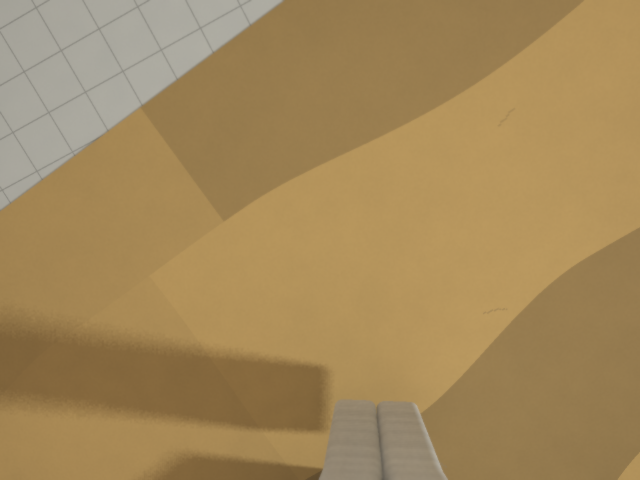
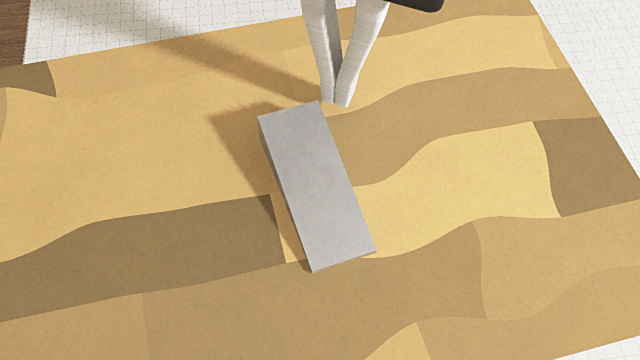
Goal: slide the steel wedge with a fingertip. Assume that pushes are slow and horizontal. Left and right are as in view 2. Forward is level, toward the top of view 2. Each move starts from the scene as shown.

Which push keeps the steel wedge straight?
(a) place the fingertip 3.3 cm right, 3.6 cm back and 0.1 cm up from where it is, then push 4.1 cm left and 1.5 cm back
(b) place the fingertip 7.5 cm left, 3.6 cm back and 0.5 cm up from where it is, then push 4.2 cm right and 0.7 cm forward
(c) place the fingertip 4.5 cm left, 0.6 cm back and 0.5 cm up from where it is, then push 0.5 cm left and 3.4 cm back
(a)
